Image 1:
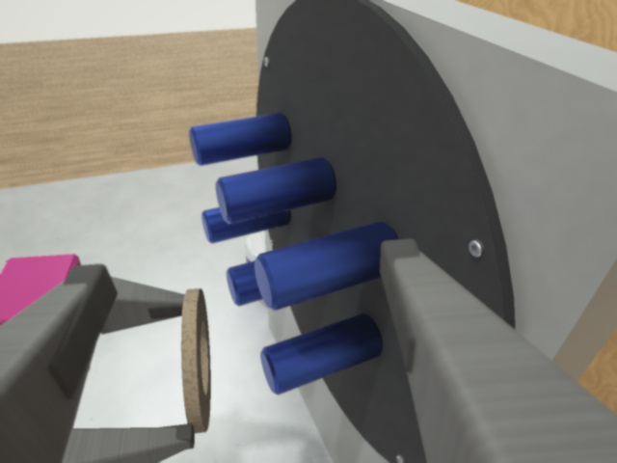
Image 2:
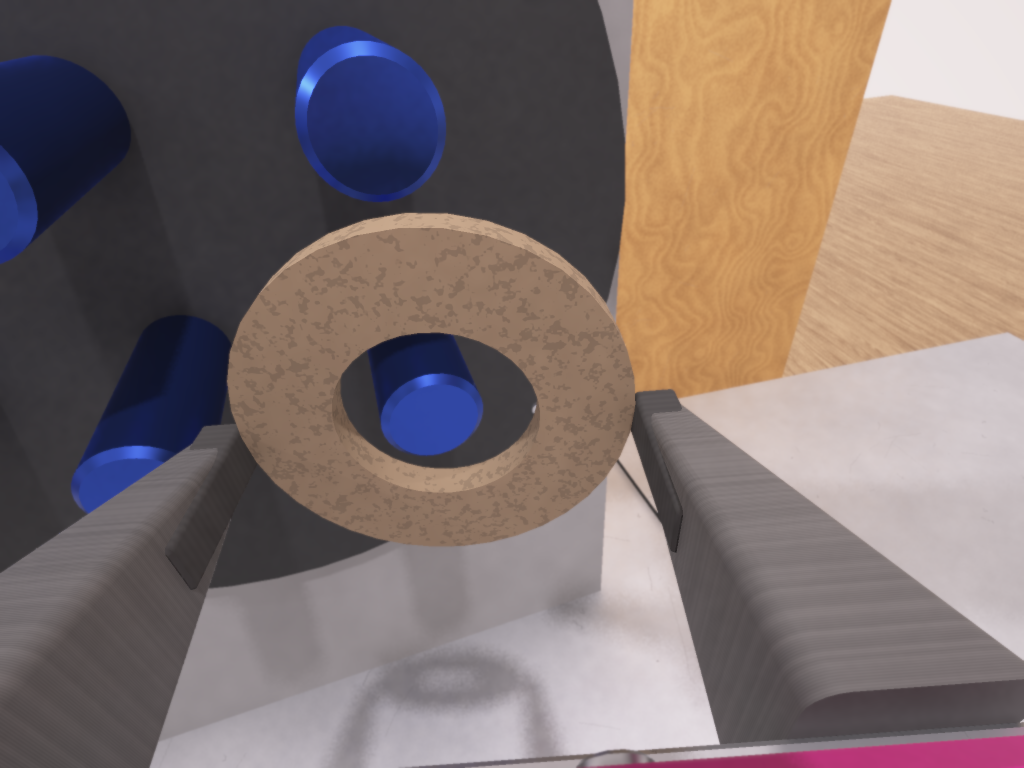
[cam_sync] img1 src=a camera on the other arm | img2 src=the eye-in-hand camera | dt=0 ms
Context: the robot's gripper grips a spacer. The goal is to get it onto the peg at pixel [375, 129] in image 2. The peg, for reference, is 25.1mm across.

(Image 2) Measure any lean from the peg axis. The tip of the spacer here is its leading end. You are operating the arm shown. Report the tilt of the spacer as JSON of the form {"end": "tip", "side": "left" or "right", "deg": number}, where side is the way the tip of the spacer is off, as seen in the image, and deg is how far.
{"end": "tip", "side": "right", "deg": 15}
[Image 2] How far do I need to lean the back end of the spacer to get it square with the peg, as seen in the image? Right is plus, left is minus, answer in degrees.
15°
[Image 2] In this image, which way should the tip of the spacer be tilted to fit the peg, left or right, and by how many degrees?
Left, 15 degrees
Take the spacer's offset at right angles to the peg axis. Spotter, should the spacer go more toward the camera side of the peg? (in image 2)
Yes
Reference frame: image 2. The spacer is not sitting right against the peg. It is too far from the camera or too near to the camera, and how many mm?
Too far from the camera, by 36 mm.
